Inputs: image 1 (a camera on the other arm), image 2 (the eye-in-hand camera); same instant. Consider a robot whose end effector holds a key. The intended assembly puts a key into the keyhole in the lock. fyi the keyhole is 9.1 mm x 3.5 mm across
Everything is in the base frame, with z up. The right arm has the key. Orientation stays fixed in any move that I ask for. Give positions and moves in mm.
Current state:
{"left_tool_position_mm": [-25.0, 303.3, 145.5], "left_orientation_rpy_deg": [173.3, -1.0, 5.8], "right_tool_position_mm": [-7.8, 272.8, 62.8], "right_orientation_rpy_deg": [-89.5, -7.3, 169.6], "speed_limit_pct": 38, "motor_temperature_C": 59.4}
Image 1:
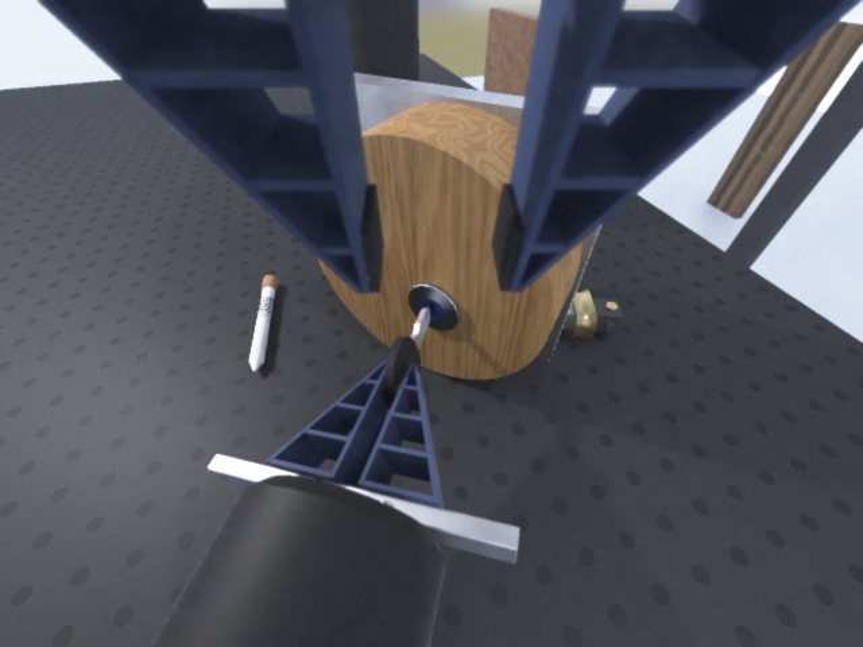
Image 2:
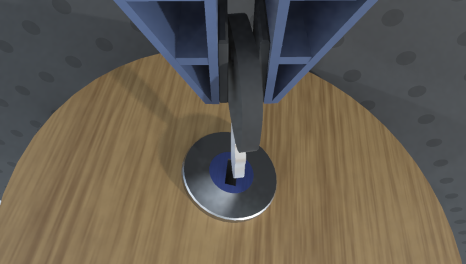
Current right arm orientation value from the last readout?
[-89.5, -7.3, 169.6]

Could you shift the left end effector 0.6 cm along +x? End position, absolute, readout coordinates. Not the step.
[-19.0, 303.3, 145.5]
